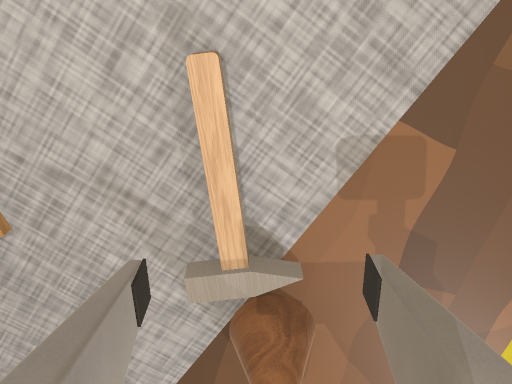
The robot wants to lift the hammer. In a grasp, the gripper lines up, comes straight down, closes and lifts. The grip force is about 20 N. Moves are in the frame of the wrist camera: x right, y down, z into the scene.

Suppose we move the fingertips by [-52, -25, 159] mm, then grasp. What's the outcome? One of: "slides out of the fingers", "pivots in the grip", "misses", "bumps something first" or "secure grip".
bumps something first

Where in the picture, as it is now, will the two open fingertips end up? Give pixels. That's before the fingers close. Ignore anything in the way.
[132, 198] and [235, 196]

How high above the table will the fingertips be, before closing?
11 mm

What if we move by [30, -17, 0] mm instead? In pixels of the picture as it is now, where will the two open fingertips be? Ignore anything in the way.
[236, 230] and [451, 225]

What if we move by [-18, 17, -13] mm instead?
[80, 341] and [316, 335]
